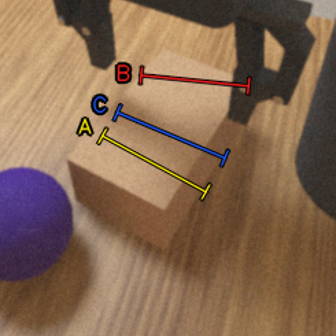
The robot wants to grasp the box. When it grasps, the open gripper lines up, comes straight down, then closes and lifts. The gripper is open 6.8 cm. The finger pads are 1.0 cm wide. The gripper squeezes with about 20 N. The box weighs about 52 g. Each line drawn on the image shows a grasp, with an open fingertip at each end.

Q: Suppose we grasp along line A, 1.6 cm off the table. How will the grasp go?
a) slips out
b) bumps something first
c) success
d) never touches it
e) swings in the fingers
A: c
